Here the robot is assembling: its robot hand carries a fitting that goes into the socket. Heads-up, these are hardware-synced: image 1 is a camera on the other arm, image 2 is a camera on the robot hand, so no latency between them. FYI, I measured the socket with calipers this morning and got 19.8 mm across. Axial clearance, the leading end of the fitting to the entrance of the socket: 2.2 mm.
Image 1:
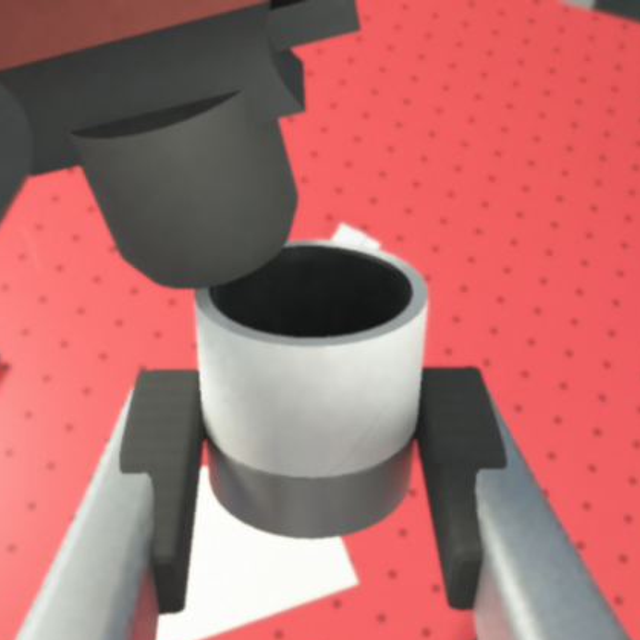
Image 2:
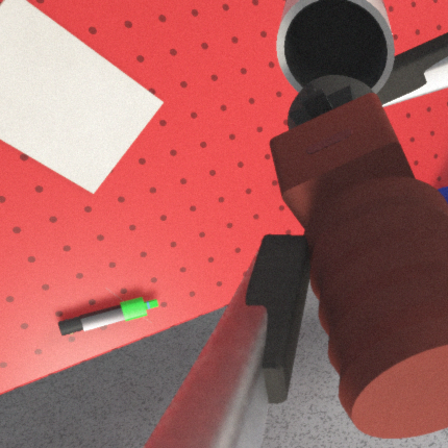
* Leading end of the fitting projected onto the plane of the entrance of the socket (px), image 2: (331, 105)
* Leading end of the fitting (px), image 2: (331, 110)
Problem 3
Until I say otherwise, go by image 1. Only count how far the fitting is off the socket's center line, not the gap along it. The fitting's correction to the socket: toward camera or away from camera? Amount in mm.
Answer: Toward camera, 6.1 mm.
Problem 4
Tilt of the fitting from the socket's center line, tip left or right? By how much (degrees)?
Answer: Right, 14 deg
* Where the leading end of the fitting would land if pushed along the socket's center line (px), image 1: (217, 263)
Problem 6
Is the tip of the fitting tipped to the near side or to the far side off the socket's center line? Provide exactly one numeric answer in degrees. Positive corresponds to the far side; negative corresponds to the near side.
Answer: 6
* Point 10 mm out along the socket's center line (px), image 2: (336, 70)
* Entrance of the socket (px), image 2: (336, 52)
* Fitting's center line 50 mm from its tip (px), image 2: (397, 288)
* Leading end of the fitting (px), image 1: (216, 243)
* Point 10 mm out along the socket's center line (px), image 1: (311, 192)
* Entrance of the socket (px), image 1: (310, 287)
